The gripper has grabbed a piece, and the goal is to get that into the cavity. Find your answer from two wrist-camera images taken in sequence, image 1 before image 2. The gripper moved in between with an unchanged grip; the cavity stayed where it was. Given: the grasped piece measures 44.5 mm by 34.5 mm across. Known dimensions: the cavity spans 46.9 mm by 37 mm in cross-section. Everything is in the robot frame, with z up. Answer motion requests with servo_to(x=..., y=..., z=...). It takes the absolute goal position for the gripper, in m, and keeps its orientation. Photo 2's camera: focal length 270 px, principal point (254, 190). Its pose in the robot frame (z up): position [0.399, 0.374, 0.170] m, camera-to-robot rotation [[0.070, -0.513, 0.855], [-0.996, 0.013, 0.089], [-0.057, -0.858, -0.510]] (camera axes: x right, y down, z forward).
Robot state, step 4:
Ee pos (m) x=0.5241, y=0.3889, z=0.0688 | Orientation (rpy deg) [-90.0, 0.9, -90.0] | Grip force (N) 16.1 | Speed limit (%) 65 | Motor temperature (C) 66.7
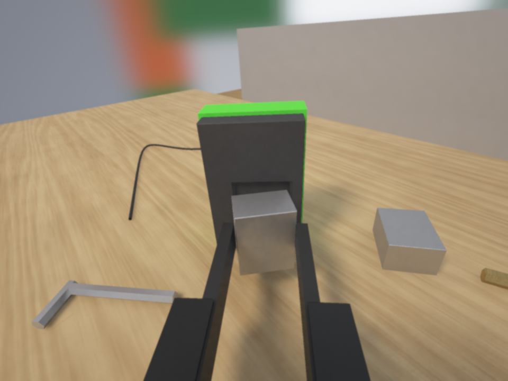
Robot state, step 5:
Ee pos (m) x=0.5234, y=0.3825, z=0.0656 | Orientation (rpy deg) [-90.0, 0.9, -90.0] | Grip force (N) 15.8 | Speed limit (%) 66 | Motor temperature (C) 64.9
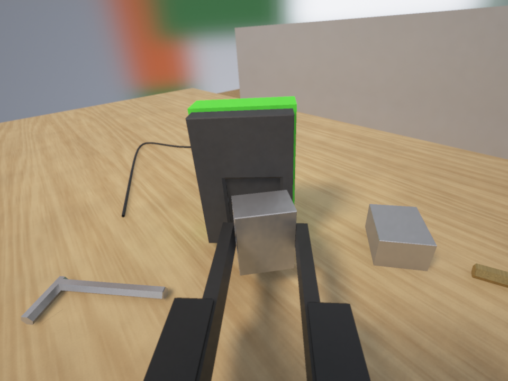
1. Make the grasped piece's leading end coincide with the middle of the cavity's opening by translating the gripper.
servo_to(x=0.5388, y=0.3876, z=0.0649)

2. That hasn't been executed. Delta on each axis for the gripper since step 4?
x=-0.0007, y=-0.0064, z=-0.0032

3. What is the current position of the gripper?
x=0.5234, y=0.3825, z=0.0656
